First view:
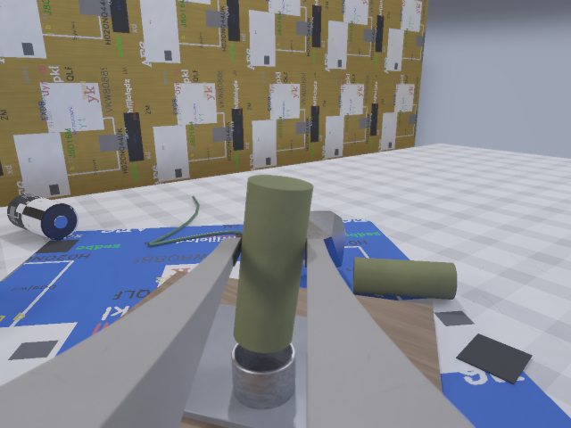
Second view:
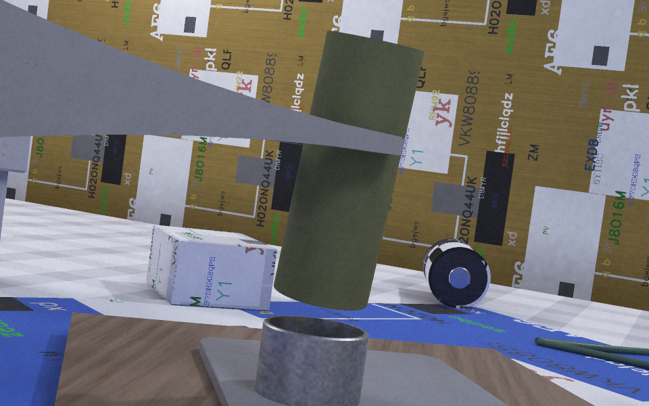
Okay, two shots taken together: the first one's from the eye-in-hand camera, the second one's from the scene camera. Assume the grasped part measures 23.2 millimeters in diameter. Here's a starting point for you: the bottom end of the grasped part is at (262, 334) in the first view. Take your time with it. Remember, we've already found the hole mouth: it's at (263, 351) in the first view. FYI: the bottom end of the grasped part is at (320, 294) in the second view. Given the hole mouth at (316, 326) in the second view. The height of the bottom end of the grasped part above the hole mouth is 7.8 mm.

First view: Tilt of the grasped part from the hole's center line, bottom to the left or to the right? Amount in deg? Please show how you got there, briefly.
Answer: Bottom at (262, 334)
50 mm back along its center line: (277, 214)
If it were straight, that would be at (259, 214)
The difference has a component of 17.1 px to the right
At about 2.8 px/mm, that's 17.1 / 2.8 = 6.1 mm
Its back end leans asin(6.1 / 50) = 7° that way, so its bottom points to the left
Answer: 7° left
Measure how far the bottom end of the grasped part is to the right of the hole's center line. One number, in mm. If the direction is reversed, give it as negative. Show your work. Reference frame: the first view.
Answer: Bottom at (262, 334), hole at (263, 351)
Gap along the axis ≈ 7.8 mm
Pushed straight in, it lands at (263, 351)
Its miss has a component of 0.1 px to the left
Scale that way ≈ 2.5 px/mm
Offset = 0.1 / 2.5 = 0.0 mm
Answer: 0.0
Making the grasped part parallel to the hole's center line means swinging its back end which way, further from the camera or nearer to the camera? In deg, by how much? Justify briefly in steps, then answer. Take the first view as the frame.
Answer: If it were straight, the grasped part would be seen about 55° from end-on
It's seen about 56° from end-on
Its back end leans 56 - 55 = 1° further from the camera, so its bottom points nearer to the camera
Answer: 1° nearer
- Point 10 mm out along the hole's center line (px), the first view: (262, 329)
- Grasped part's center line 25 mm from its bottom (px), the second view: (342, 194)
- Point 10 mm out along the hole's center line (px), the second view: (321, 285)
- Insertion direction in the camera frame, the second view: [-0.13, 0.99, 0.04]
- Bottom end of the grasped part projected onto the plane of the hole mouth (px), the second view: (316, 326)
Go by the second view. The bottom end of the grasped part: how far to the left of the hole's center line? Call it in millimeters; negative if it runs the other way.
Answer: 0.0
